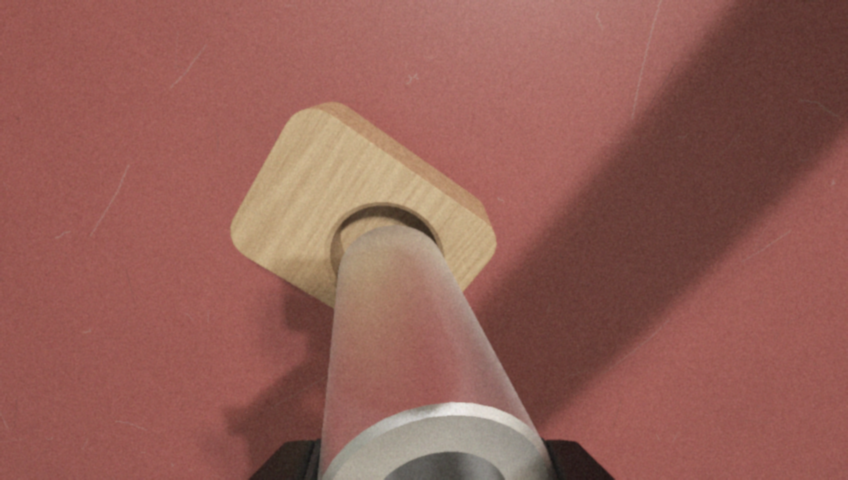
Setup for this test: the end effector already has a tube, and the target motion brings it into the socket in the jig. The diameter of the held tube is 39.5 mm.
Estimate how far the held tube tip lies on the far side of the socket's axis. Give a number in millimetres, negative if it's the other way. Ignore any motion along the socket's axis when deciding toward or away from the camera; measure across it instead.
+0.6
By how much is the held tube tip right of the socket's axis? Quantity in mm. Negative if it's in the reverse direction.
+4.6
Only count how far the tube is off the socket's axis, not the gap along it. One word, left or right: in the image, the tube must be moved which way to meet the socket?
left
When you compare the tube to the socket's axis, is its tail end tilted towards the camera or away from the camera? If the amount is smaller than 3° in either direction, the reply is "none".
Towards
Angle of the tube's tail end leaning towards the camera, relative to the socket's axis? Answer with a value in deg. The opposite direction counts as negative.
+5
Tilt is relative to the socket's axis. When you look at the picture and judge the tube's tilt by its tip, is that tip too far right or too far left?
The tip is too far left.
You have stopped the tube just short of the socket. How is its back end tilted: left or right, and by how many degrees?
Right, 8°
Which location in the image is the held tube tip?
(392,276)
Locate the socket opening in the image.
(383,259)
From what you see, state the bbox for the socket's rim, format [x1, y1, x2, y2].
[329, 207, 439, 307]
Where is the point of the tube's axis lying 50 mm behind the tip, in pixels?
(408,354)
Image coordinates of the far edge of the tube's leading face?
(383,323)
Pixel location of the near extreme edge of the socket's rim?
(394,208)
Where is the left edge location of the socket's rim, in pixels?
(329,248)
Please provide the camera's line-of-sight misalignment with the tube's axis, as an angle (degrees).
24°
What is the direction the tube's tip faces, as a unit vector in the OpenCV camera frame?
[-0.14, -0.33, 0.93]
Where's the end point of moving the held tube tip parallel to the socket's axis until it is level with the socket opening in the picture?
(395,263)
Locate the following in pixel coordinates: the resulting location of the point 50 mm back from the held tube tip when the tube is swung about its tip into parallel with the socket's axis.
(377,364)
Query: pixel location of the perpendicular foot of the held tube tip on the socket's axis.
(380,272)
